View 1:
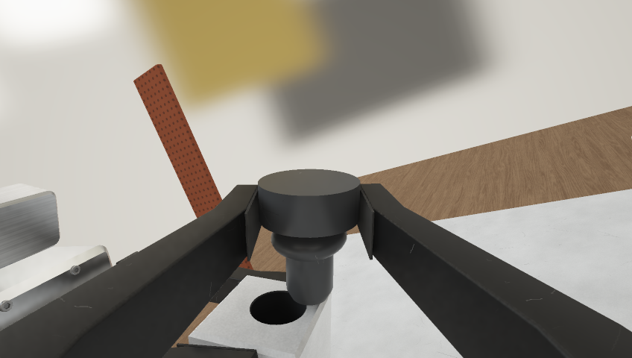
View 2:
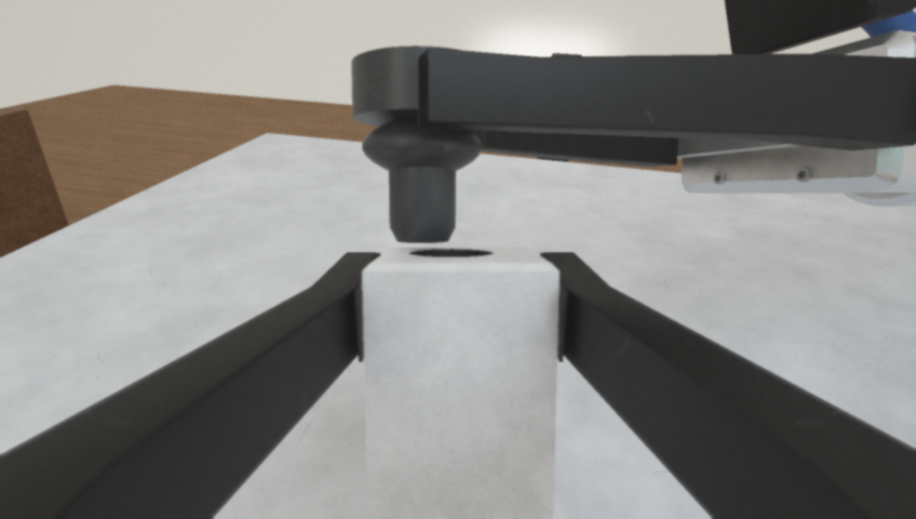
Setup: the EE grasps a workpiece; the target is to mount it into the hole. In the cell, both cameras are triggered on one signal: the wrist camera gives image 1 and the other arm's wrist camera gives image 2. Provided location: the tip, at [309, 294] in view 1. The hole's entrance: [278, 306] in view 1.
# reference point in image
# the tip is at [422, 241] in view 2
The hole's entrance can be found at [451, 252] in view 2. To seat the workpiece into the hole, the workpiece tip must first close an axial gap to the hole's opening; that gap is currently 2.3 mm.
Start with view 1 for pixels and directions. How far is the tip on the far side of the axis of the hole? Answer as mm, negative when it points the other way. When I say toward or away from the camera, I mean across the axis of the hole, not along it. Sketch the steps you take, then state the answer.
View 1: tip at [309, 294], hole at [278, 306]
View 2: tip at [422, 241], hole at [451, 252]
Let g be the gap along the axis, d the offset away from view 1's camera, and s the offset to the right in view 1
s ≈ 12.6 mm
In view 1 it looks 3.7 mm out along the axis: 0.82 g + 0.57 d - 0.03 s = 3.7
In view 2 it looks -8.0 mm across the axis (right is positive): -0.94 d - 0.35 s = -8.0
Solving: g = 2.3 mm, d = 3.8 mm
Answer: 3.8
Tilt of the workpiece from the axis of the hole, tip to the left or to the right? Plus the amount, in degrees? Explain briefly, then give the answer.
Tip at [309, 294]
30 mm back along its center line: [309, 225]
If it were straight, that would be at [309, 225]
The difference has a component of 0.5 px to the left
At about 2.61 px/mm, that's 0.5 / 2.61 = 0.2 mm
Its back end leans asin(0.2 / 30) = 0° that way
Answer: 0 degrees
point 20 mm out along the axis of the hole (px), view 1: [277, 260]
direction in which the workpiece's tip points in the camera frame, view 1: [0.00, 0.97, 0.26]
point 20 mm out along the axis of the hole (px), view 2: [451, 175]
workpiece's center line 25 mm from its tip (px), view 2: [422, 151]
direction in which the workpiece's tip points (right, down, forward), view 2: [0.00, 0.99, 0.12]
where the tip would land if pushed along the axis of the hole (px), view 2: [422, 249]
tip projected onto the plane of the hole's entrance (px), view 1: [309, 299]
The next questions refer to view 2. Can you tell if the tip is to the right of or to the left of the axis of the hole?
left
